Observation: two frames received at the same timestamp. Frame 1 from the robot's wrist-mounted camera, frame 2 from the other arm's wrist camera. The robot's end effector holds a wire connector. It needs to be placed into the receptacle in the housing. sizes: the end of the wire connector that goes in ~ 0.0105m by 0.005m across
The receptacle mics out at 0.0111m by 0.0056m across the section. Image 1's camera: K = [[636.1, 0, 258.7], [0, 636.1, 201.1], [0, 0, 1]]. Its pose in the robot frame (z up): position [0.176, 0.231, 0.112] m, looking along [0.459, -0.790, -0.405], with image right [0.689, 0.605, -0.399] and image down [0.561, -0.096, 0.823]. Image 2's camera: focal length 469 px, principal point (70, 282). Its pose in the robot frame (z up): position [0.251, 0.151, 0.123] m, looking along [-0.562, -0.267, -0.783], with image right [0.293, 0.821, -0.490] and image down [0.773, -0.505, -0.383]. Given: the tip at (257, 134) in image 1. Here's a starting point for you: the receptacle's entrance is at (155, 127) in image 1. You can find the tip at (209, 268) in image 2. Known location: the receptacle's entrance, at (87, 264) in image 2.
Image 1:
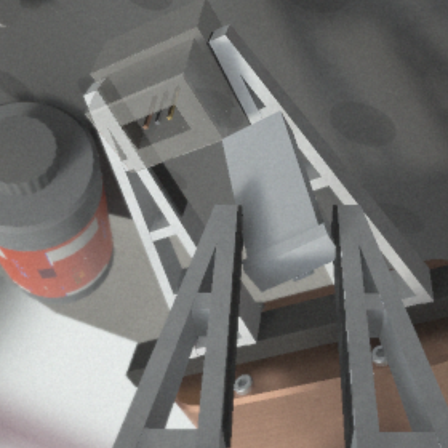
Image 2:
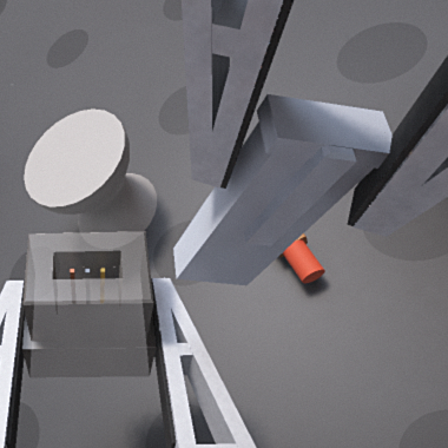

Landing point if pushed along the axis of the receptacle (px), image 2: (202, 288)
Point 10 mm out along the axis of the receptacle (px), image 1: (144, 164)
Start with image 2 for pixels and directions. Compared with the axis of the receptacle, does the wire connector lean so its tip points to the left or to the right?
Left
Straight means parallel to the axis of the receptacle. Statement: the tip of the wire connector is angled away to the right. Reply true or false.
false
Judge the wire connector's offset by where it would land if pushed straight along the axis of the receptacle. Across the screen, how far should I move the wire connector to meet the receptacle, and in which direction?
18 mm to the left
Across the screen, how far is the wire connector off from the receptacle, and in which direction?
18 mm to the right
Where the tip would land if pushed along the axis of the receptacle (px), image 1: (259, 115)
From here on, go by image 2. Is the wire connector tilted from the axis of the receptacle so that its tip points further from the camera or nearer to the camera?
Further
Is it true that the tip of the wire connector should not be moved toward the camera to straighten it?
No
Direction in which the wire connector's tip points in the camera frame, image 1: [-0.17, -0.69, 0.70]
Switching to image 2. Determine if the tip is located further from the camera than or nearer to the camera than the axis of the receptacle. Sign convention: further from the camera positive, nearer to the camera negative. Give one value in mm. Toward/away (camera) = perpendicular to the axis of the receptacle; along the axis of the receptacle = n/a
-1
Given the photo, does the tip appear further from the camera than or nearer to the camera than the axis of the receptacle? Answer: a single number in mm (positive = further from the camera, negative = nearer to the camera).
-1
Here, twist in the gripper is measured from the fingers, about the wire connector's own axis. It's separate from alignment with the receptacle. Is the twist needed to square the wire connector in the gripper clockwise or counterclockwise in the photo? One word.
clockwise
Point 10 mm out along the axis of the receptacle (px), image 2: (86, 222)
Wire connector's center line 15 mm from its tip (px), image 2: (262, 205)
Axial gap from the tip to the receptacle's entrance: 5 mm
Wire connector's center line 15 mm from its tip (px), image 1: (274, 198)
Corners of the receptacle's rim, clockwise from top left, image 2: (53, 252), (121, 250), (123, 278), (52, 279)
